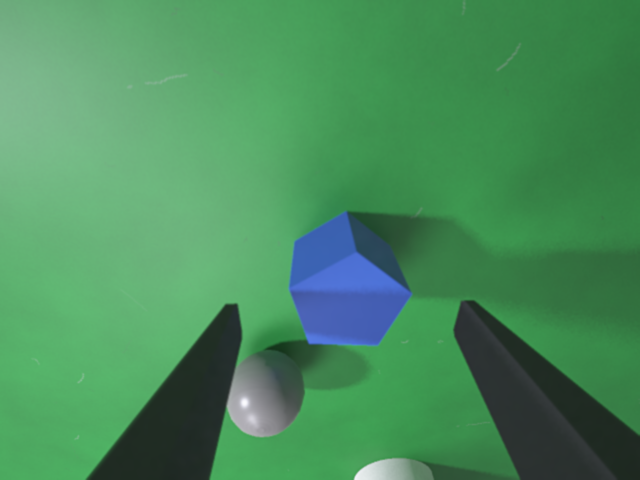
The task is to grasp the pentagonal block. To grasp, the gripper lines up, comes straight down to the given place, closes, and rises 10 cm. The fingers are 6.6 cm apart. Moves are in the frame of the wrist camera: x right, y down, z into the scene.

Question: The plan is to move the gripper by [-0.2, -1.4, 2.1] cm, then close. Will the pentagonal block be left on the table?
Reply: No

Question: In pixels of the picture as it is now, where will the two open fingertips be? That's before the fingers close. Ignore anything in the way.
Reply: [248, 267] and [425, 265]

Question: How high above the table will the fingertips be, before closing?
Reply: 1.2 cm
